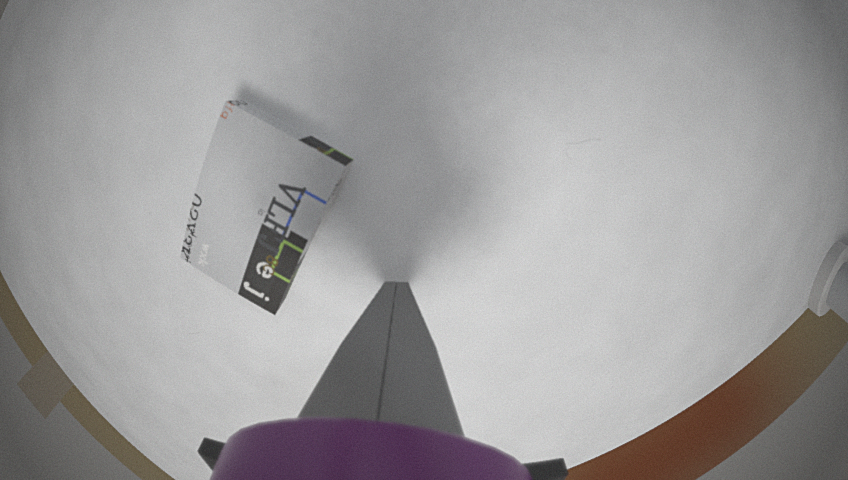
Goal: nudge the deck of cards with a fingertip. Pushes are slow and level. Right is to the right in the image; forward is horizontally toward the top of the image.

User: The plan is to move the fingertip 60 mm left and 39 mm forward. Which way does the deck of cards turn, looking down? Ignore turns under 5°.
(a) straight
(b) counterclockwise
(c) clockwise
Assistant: a

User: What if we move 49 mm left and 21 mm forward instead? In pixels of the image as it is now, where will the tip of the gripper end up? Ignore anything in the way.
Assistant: [293, 251]

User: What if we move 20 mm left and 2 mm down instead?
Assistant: [356, 288]

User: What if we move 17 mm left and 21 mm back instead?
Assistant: [366, 324]
